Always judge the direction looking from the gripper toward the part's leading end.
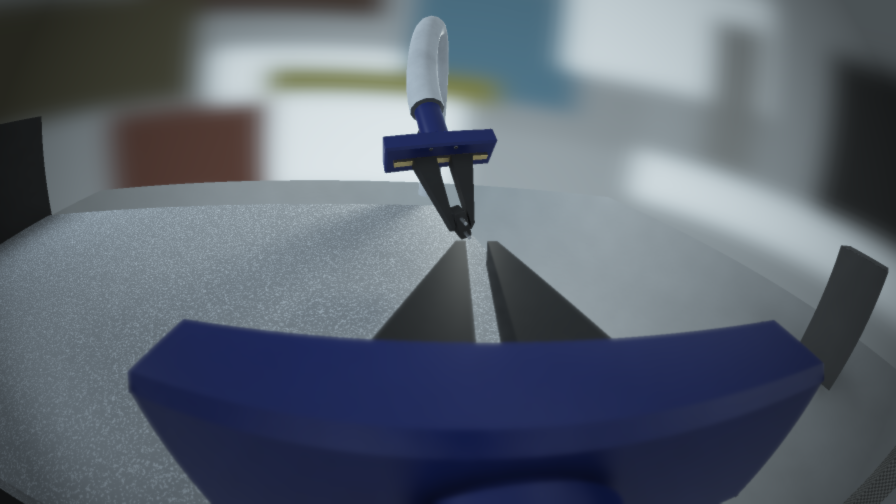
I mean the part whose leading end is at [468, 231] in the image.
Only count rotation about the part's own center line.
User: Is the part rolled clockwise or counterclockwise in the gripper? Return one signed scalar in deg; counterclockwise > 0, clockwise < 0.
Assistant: -14

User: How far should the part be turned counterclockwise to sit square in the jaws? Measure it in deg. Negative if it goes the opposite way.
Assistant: +14
